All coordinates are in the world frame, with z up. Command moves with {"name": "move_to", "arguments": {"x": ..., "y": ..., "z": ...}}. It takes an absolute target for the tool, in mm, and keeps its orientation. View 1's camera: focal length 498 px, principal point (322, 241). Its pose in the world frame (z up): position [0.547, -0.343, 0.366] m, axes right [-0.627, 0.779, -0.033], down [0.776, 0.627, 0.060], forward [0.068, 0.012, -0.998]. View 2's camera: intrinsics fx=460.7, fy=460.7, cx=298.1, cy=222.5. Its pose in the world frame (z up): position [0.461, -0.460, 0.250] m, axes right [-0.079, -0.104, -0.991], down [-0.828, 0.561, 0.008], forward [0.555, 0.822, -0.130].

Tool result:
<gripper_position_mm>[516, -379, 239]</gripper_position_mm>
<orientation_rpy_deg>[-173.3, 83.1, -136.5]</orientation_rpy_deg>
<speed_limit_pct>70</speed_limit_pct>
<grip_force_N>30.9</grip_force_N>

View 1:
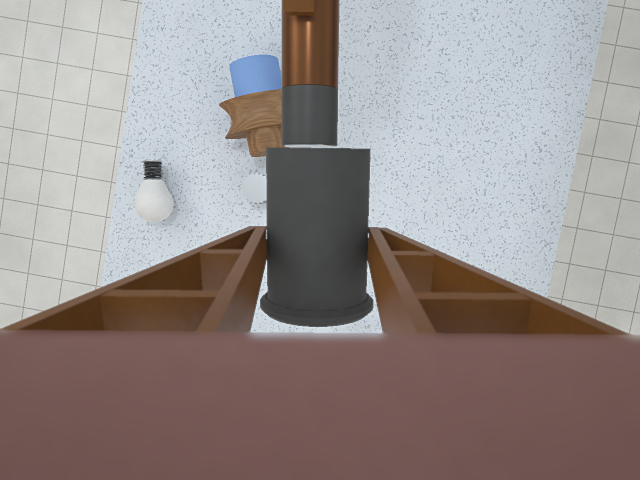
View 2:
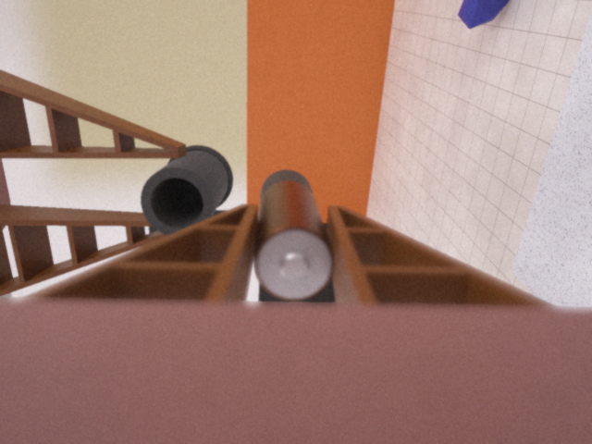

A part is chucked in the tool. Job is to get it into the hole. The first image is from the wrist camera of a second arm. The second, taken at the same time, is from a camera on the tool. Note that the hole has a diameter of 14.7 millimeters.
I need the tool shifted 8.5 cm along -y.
{"name": "move_to", "arguments": {"x": 516, "y": -464, "z": 239}}
